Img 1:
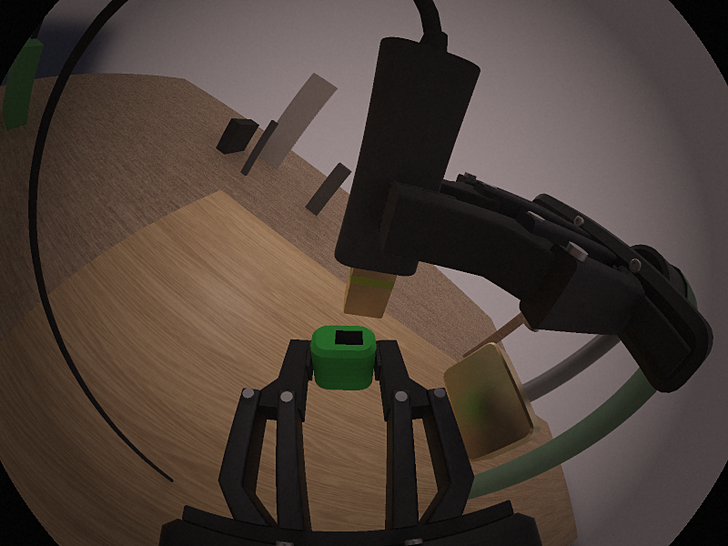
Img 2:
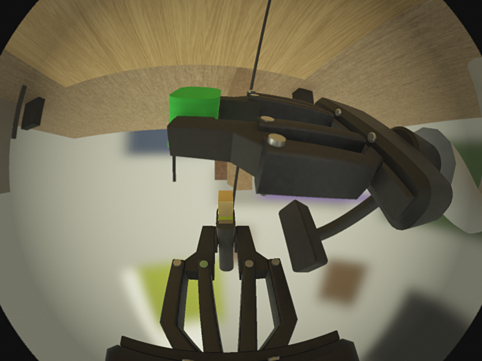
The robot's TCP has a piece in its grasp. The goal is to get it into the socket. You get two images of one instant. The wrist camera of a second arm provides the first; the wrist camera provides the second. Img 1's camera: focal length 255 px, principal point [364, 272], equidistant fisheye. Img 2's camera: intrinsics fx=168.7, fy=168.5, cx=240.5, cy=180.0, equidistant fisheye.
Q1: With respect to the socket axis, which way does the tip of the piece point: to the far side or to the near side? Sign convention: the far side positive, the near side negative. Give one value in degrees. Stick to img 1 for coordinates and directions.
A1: 5
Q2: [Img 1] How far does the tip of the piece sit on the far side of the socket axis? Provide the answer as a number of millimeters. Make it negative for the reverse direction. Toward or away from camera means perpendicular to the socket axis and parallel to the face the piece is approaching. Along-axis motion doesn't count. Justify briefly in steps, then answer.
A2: Img 1: tip at [362, 306], socket at [349, 337]
Img 2: tip at [225, 195], socket at [194, 143]
Let g be the gap along the axis, d the offset away from img 1's camera, and s the offset to the right in img 1
s ≈ 4.3 mm
In img 1 it looks 9.3 mm out along the axis: 0.73 g + 0.68 d - 0.02 s = 9.3
In img 2 it looks 17.5 mm across the axis (right is positive): -0.99 d - 0.14 s = 17.5
Solving: g = 29.9 mm, d = -18.3 mm
Answer: -18.3
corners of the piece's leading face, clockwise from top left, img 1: [345, 295], [378, 300], [380, 318], [344, 313]
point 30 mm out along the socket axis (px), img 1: [350, 276]
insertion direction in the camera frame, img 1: [-0.05, 0.88, 0.47]
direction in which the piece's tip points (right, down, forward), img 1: [-0.21, 0.81, 0.54]
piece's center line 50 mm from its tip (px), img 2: [226, 247]
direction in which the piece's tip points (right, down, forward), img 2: [0.05, -0.86, -0.51]
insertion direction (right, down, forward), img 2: [0.16, -0.76, -0.63]
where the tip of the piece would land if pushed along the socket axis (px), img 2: [231, 150]
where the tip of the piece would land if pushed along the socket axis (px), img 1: [358, 370]
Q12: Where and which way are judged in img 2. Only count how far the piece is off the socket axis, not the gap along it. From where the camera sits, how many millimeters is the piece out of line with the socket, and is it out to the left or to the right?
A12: 18.2 mm, to the right
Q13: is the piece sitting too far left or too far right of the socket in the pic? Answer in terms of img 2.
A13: too far right
